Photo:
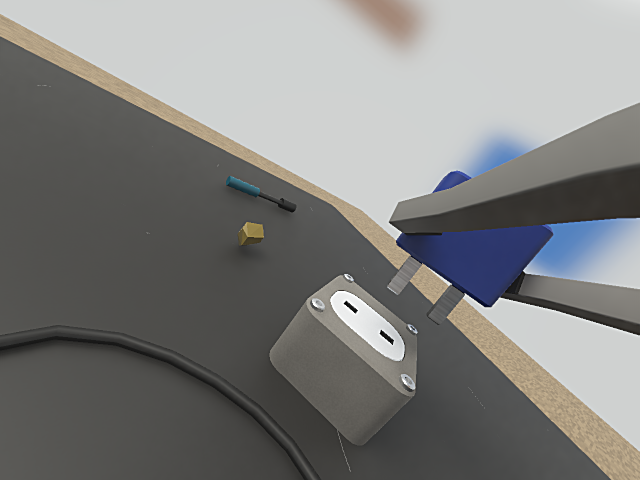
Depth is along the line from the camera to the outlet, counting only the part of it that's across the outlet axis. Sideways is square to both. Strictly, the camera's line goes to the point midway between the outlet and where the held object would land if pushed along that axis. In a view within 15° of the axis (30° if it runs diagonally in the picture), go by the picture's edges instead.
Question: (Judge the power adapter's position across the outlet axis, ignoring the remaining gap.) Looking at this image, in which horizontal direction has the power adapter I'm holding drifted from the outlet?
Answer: To the right.

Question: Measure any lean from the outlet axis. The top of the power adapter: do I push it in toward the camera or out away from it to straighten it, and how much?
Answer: In toward the camera, 7 degrees

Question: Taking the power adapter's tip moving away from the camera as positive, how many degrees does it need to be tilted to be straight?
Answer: 7°
